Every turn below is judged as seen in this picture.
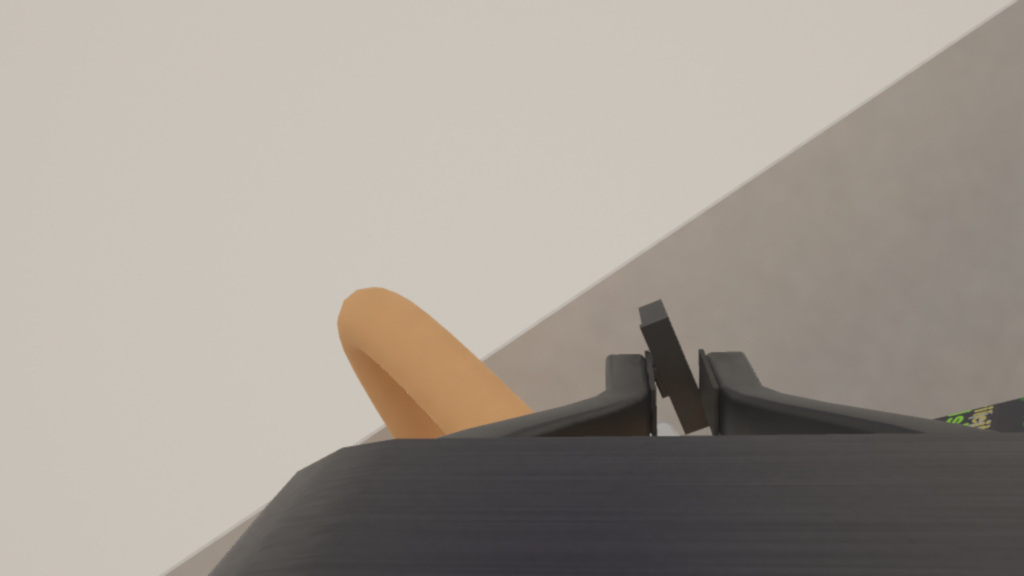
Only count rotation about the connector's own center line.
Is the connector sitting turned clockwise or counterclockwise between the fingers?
Counterclockwise
